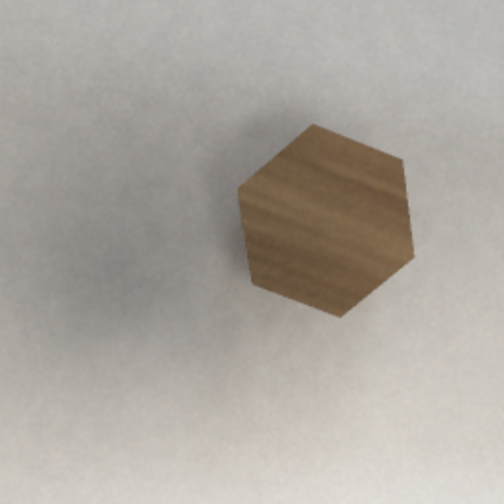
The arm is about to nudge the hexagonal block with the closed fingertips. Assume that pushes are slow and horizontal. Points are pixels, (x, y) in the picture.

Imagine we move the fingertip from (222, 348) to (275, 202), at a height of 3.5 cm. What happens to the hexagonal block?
It slides, and turns clockwise by about 45° (seen from above).
